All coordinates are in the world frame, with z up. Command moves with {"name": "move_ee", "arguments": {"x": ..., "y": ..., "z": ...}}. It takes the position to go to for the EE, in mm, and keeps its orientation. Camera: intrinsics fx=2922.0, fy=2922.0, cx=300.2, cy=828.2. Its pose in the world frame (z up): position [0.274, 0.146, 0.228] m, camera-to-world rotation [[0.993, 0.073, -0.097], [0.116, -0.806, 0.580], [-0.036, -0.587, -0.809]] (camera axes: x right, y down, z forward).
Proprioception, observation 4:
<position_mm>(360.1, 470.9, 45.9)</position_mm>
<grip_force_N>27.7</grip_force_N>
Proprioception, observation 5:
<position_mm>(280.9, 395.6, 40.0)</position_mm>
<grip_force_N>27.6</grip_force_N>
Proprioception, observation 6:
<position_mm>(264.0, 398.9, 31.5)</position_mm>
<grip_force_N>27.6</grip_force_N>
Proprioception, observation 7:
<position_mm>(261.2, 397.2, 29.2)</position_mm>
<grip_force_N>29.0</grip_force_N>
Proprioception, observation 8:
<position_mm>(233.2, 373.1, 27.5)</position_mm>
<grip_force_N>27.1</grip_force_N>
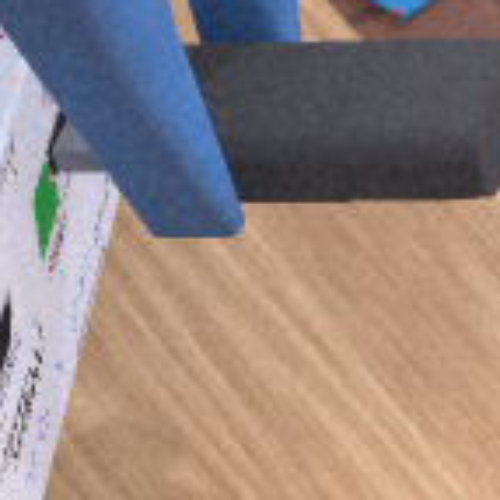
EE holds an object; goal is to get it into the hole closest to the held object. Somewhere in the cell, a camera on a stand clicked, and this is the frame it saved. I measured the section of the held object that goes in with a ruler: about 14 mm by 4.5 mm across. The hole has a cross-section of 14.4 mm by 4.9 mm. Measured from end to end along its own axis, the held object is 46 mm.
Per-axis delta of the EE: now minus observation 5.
(-47.7, -22.5, -12.5)
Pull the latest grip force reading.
27.1 N
